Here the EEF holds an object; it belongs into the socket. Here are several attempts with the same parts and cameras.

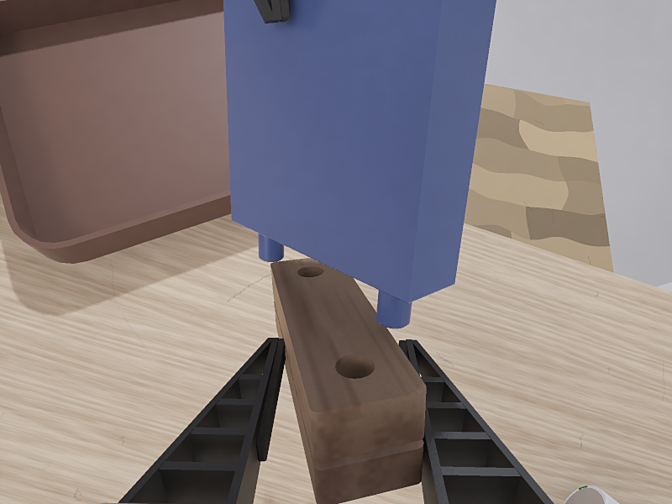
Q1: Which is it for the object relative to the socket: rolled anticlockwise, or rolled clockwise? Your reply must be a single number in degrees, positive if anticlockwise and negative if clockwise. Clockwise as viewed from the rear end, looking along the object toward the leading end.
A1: +28

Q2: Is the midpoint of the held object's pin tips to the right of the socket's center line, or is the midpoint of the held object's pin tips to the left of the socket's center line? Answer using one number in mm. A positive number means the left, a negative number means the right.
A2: +1.0

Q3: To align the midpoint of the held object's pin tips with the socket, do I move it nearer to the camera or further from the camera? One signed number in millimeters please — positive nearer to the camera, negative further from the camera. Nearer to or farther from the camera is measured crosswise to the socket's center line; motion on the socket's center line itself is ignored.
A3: +6.9

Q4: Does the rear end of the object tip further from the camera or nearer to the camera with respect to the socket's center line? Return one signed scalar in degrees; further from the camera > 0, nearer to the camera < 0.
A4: +1
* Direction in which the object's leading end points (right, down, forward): [-0.05, 0.94, 0.34]
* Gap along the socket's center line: 3.2 mm

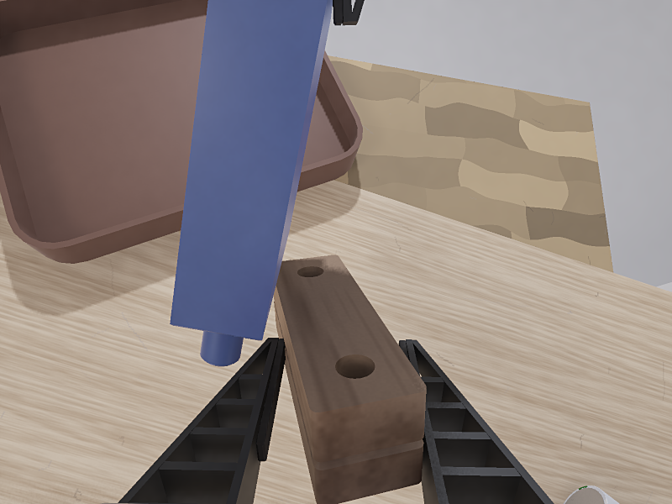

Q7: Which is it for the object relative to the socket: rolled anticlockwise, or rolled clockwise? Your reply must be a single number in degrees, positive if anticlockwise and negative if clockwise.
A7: -12

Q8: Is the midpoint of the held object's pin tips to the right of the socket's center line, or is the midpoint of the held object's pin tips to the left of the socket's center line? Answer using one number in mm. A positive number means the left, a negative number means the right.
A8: +20.5

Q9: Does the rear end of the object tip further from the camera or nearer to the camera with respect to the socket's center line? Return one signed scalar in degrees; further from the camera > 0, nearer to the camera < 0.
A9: +1
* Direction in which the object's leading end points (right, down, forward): [-0.22, 0.93, 0.30]
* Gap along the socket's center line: 2.9 mm

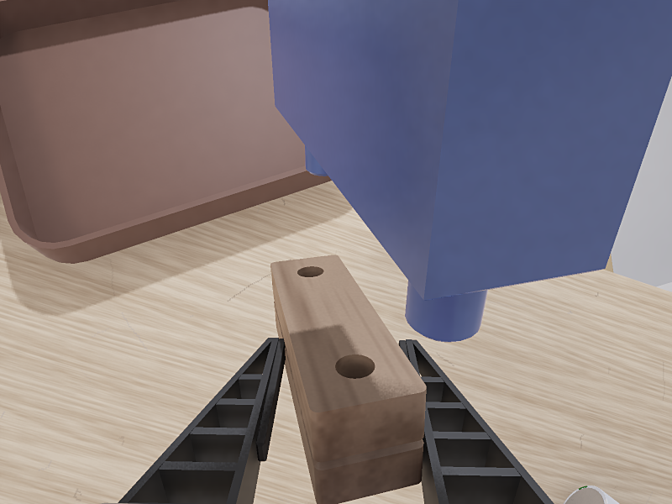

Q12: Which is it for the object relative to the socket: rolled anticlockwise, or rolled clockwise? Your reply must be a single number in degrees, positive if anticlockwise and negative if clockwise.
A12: +2

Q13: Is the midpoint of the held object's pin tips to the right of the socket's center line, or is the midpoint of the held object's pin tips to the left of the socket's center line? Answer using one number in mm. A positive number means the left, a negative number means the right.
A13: -7.2

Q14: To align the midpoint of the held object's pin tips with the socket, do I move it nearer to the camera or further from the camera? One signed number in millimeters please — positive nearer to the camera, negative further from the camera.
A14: -34.0

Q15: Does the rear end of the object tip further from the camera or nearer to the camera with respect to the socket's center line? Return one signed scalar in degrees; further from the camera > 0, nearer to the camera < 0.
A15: -8
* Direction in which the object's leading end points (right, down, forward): [0.00, 0.87, 0.49]
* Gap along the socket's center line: 32.7 mm

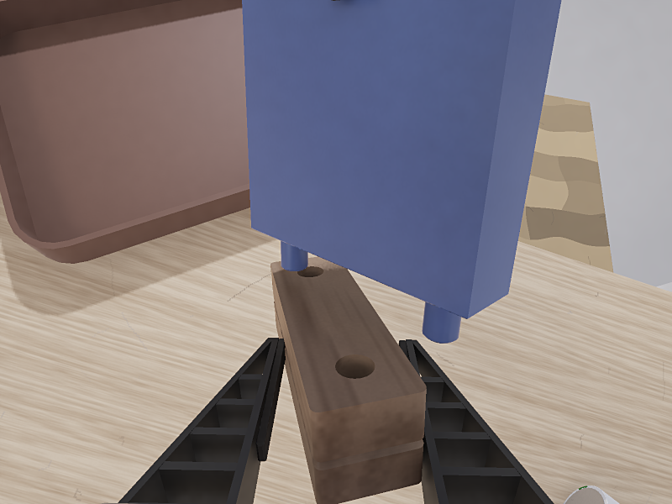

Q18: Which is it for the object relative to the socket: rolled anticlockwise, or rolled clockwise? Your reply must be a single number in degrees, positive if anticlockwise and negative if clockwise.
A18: +30

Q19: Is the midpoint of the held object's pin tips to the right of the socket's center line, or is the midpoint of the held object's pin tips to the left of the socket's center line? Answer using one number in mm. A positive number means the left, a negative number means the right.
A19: -6.9

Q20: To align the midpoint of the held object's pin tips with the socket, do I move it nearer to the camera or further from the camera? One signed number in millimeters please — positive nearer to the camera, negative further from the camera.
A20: -0.3

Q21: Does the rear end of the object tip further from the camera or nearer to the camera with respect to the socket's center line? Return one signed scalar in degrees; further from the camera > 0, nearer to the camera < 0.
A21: +1
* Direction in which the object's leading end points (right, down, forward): [-0.03, 0.94, 0.35]
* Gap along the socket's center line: 3.5 mm

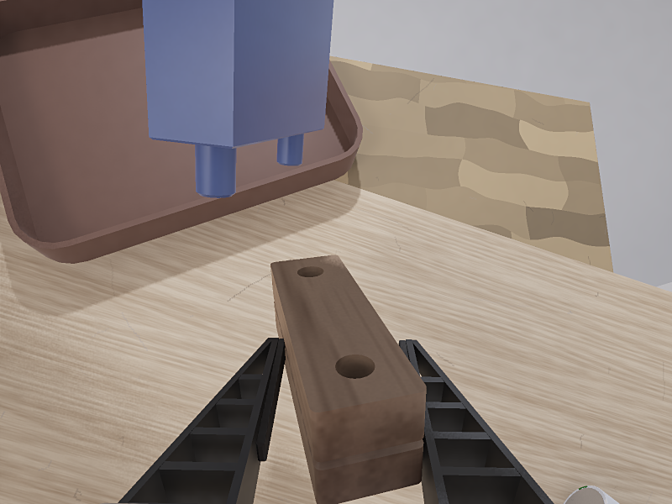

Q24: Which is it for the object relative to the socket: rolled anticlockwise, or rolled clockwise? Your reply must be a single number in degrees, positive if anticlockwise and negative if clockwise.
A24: -25

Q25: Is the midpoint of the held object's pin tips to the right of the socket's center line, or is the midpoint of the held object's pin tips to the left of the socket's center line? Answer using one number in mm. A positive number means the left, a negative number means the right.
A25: +14.0

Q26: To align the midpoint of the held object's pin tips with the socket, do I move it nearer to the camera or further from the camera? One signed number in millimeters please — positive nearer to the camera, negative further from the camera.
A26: +12.4

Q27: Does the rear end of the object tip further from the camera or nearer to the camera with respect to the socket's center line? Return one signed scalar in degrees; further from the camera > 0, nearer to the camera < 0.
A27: +2
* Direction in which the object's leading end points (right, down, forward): [-0.09, 0.94, 0.32]
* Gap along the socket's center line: 30.9 mm

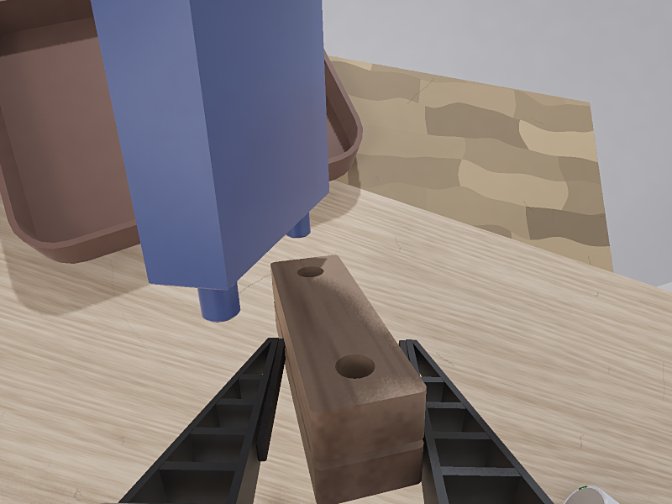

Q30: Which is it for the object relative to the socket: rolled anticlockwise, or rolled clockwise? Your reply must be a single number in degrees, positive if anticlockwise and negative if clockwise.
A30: -27

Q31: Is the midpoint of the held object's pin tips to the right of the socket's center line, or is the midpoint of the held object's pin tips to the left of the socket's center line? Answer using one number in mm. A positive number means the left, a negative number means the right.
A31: +13.9

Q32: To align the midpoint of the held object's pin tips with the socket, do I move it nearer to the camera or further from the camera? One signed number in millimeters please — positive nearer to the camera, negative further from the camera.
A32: +5.3

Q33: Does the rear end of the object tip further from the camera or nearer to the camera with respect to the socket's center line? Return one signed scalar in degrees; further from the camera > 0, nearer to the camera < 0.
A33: 0
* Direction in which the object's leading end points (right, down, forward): [0.03, 0.93, 0.36]
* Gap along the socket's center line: 10.2 mm

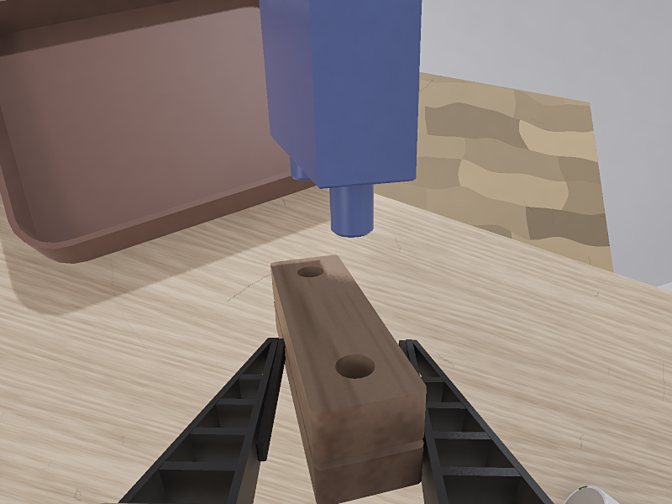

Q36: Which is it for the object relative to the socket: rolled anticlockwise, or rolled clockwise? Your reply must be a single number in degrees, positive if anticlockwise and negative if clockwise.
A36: 0

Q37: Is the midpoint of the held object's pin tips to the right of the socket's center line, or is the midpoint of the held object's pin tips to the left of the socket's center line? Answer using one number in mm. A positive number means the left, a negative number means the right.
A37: 0.0

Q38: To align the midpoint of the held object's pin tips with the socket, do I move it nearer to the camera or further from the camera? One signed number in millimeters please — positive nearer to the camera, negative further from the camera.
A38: 0.0

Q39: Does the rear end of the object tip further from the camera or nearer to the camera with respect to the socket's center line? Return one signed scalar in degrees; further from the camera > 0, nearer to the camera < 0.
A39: 0
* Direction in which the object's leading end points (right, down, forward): [0.03, 0.93, 0.36]
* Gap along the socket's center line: 27.6 mm

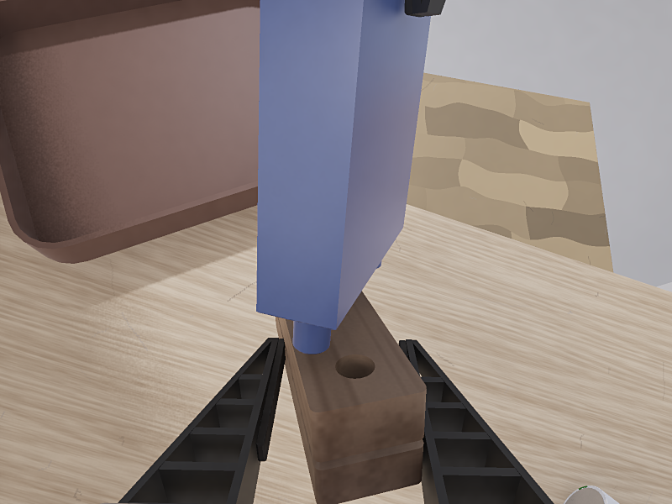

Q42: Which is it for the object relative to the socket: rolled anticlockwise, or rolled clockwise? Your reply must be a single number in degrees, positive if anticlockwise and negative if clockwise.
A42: -32

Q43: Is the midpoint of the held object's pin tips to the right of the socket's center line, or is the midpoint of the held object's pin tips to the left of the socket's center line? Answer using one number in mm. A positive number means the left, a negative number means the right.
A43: -4.3

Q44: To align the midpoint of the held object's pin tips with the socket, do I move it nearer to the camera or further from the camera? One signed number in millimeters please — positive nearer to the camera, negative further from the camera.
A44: +2.5

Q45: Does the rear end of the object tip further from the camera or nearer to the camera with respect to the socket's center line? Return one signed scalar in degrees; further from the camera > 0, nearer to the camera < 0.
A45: +1
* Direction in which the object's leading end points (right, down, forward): [-0.08, 0.94, 0.34]
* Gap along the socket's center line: 1.7 mm
